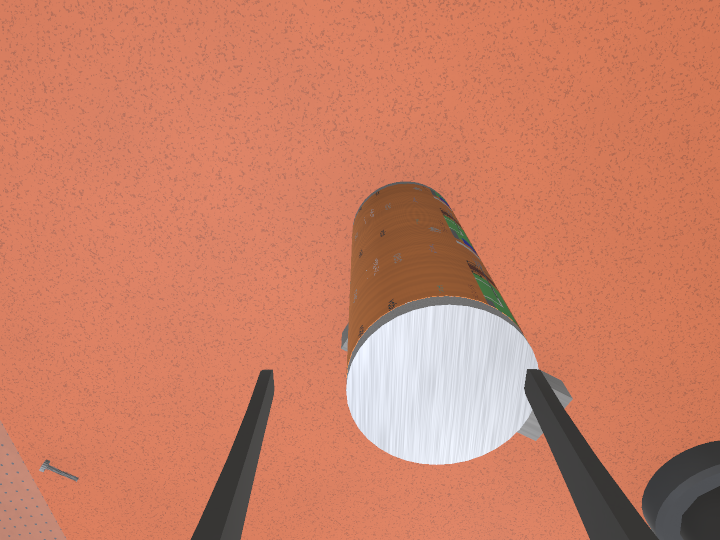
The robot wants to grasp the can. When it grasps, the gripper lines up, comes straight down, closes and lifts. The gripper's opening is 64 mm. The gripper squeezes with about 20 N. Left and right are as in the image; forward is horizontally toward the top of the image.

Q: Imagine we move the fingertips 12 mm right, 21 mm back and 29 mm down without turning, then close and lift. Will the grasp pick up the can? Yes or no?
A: Yes

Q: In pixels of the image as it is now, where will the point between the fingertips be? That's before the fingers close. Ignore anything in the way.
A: (427, 380)

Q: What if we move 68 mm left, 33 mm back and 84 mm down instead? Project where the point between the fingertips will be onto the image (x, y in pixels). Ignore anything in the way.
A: (225, 328)

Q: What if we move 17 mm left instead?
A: (333, 379)

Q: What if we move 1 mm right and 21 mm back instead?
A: (399, 445)

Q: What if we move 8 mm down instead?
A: (397, 361)

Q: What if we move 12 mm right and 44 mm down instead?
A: (425, 300)

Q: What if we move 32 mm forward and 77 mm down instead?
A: (387, 184)

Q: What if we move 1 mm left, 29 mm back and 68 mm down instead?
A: (383, 339)

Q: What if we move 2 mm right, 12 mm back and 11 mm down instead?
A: (400, 391)
